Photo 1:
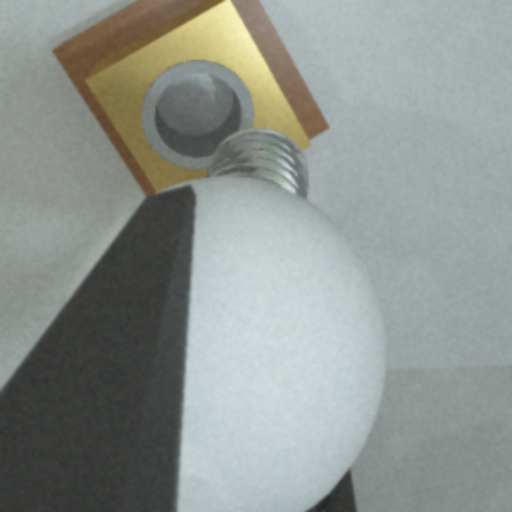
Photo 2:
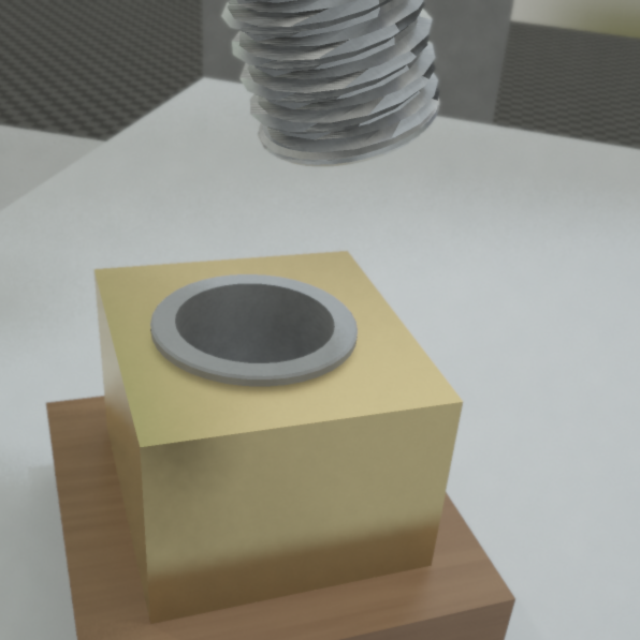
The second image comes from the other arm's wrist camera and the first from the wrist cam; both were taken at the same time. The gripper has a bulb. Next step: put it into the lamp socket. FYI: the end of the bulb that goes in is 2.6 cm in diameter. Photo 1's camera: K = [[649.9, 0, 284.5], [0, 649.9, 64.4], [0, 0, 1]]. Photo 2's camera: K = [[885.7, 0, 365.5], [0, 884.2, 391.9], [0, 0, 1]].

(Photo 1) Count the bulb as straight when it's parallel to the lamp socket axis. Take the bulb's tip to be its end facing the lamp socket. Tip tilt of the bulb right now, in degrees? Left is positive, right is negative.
-17°

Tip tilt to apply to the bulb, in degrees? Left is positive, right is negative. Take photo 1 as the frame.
+17°

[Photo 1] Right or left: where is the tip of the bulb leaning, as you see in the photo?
right

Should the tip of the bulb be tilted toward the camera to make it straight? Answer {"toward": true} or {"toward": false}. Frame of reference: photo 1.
{"toward": false}

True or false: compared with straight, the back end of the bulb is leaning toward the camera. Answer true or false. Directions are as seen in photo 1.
false

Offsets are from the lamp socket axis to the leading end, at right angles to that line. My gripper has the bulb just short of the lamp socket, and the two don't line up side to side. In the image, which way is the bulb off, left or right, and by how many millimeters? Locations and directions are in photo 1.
Right, 11.4 mm

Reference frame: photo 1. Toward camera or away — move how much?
9.6 mm toward the camera.
